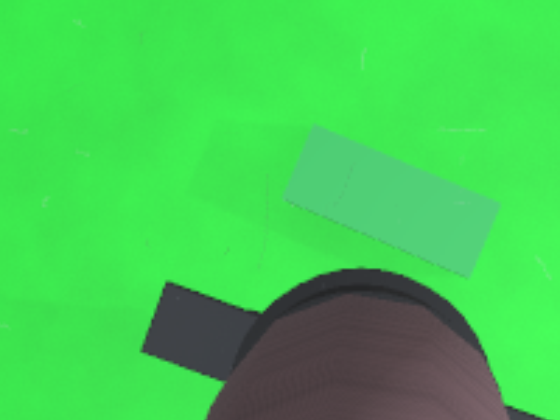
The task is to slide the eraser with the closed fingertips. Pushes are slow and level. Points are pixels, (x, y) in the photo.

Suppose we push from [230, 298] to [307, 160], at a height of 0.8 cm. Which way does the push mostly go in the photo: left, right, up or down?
up

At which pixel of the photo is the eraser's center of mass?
[391, 201]

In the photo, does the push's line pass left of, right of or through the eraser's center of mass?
Left of it

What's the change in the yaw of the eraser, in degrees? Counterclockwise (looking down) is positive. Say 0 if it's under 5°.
-32
